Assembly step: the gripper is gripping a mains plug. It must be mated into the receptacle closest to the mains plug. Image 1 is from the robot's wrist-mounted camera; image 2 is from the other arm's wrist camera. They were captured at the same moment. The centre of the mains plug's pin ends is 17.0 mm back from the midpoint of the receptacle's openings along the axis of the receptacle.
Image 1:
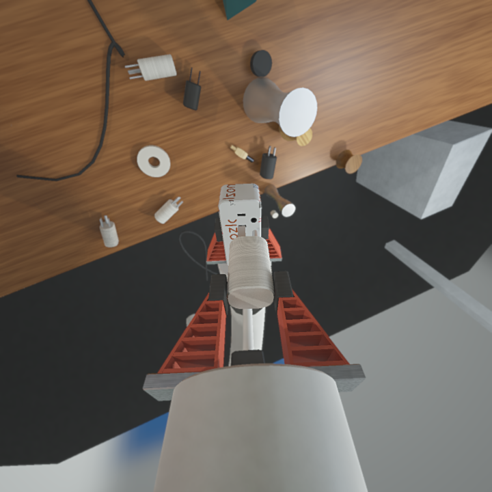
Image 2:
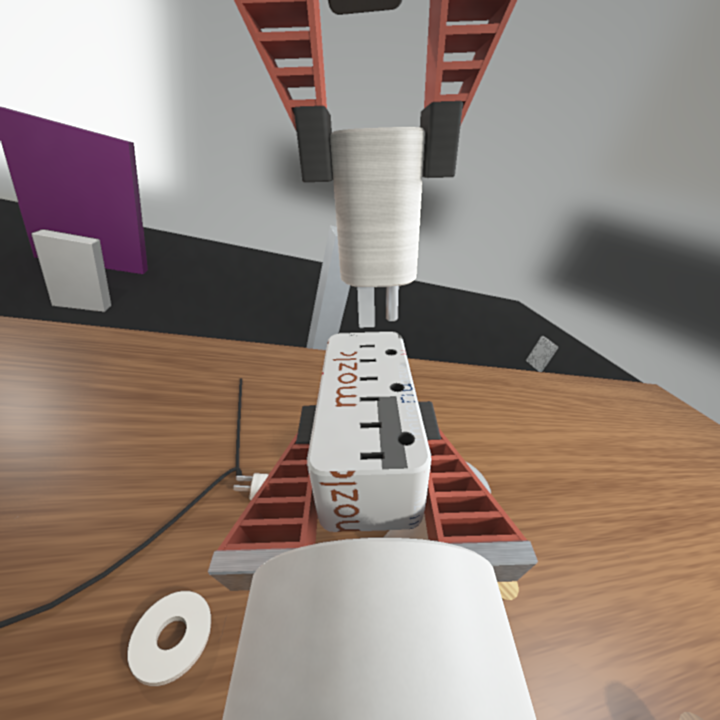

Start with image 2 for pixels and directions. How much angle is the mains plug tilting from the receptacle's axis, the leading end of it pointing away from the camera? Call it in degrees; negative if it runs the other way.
0.0
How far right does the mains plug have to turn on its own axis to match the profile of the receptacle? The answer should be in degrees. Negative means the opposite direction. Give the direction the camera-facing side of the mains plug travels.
0.0
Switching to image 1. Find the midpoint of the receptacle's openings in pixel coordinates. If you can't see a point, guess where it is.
(247, 220)
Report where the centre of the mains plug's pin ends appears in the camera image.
(247, 232)
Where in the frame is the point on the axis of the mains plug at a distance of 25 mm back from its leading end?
(248, 252)
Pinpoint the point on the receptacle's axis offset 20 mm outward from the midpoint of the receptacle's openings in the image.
(248, 234)
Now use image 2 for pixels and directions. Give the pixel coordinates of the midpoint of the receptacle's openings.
(378, 352)
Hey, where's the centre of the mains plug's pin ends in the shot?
(378, 319)
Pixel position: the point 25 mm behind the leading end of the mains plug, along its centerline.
(377, 261)
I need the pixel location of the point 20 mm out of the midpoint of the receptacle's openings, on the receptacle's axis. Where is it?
(378, 313)
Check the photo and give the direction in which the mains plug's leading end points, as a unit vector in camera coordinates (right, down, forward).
[0.03, 0.84, 0.54]
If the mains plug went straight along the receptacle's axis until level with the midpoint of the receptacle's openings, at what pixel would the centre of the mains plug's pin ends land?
(378, 352)
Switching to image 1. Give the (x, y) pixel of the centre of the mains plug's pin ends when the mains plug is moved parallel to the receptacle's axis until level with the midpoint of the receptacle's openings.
(247, 220)
